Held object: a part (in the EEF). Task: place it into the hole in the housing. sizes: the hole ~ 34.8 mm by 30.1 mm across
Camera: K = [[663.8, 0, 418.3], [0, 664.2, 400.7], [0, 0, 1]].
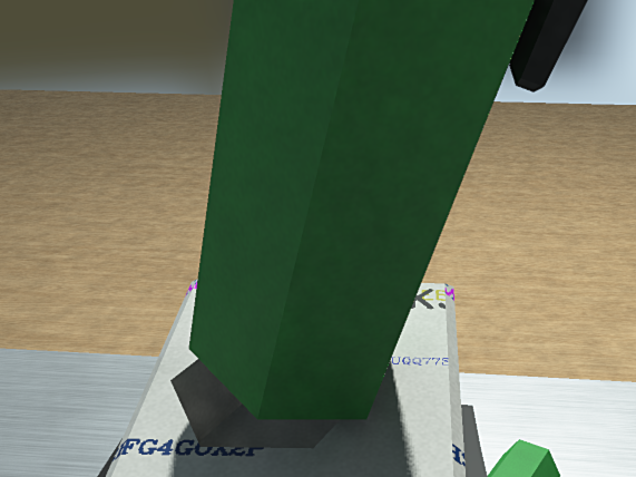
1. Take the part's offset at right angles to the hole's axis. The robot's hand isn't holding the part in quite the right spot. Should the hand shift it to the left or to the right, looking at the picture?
It should shift it to the left.
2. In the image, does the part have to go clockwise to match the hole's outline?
Yes.
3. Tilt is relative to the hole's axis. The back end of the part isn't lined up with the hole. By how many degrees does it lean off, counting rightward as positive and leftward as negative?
+17°
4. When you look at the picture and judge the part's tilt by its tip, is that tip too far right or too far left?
The tip is too far left.
